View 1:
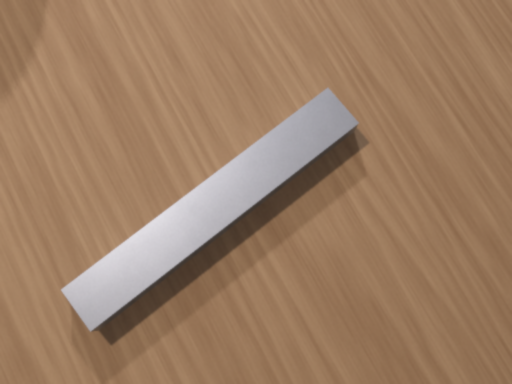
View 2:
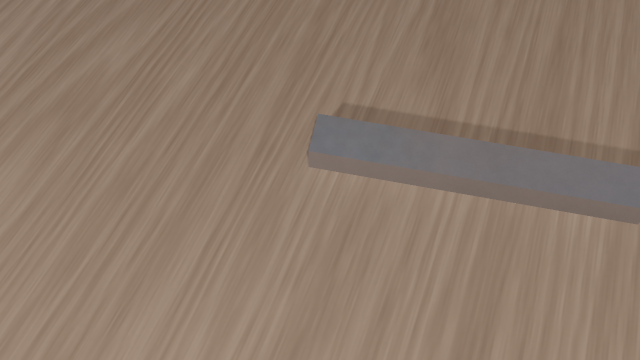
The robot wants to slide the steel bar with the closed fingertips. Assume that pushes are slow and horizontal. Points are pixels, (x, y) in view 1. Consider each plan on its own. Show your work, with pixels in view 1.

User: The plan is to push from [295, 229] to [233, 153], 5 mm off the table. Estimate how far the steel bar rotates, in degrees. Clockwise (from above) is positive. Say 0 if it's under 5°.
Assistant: Center of mass: [215, 206]
Looking along the push, its line passes 24 mm right of the center of mass.
Pushing on the right turns it counterclockwise.
Answer: -22

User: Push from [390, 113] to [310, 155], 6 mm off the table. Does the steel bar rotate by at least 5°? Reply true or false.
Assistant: Center of mass: [215, 206]
Looking along the push, its line passes 1 mm right of the center of mass.
That leaves almost no lever to turn it.
Answer: false

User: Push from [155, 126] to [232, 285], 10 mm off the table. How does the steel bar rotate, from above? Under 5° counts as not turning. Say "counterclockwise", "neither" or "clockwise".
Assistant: Center of mass: [215, 206]
Looking along the push, its line passes 10 mm right of the center of mass.
Pushing on the right turns it counterclockwise.
Answer: counterclockwise

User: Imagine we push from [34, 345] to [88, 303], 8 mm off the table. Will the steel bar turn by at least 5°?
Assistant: Center of mass: [215, 206]
The line of the push goes through the center of mass.
That leaves almost no lever to turn it.
Answer: No.

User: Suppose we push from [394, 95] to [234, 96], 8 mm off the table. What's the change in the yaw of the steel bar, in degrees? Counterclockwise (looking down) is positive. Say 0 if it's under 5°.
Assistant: Center of mass: [215, 206]
Looking along the push, its line passes 57 mm right of the center of mass.
Pushing on the right turns it counterclockwise.
Answer: 22

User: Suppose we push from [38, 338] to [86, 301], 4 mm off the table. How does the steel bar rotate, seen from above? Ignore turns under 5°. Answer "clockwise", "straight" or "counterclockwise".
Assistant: Center of mass: [215, 206]
Looking along the push, its line passes 2 mm left of the center of mass.
That leaves almost no lever to turn it.
Answer: straight
